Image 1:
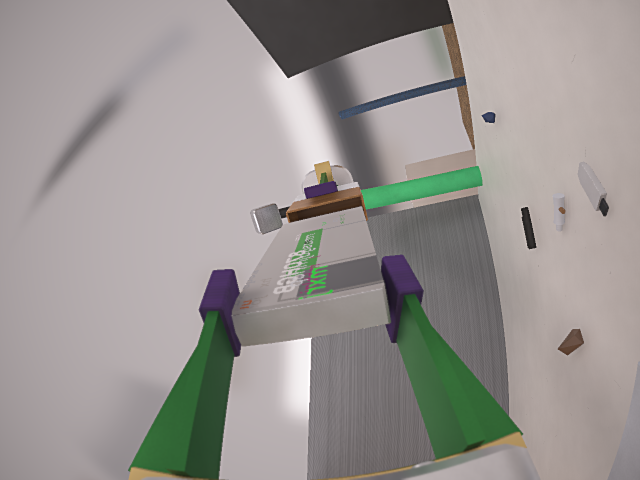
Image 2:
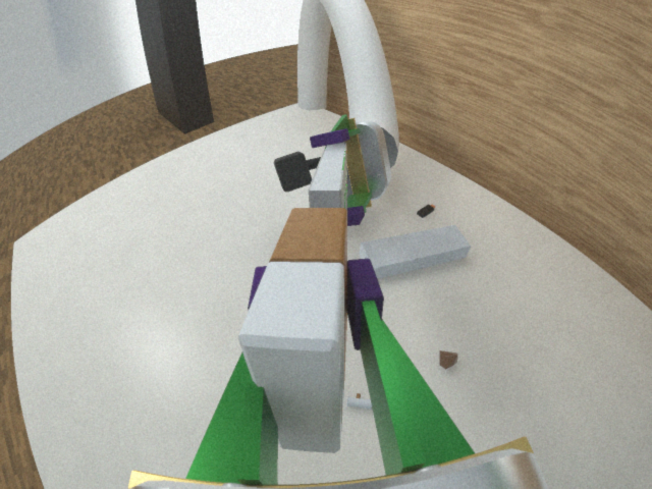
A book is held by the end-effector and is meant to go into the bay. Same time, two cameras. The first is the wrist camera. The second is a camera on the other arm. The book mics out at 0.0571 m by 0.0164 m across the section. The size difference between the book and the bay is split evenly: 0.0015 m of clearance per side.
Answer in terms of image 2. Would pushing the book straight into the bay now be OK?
Yes. It's lined up and straight, so slide it straight in.

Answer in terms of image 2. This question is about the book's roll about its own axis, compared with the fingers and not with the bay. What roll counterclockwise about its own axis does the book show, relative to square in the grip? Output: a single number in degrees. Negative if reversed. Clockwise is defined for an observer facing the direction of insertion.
11
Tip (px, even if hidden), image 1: (324, 225)
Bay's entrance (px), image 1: (326, 216)
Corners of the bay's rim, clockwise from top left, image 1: (287, 213), (360, 196), (366, 219), (294, 235)
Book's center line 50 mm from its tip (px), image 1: (320, 251)
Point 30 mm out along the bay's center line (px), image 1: (324, 227)
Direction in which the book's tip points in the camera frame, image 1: [0.07, -0.33, 0.94]
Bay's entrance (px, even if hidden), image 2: (322, 272)
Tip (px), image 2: (326, 241)
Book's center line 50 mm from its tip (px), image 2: (332, 204)
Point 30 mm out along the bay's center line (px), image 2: (327, 239)
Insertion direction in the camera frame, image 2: [-0.08, 0.50, -0.86]
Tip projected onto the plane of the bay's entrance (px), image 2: (321, 272)
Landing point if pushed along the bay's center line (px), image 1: (326, 215)

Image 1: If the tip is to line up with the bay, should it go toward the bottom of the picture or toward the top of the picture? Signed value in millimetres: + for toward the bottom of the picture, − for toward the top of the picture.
0.4
